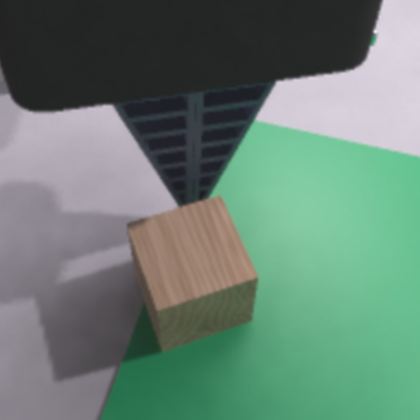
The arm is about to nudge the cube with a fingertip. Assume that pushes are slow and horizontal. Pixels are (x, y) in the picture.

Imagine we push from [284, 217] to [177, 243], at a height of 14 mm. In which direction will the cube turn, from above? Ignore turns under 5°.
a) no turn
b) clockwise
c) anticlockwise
c
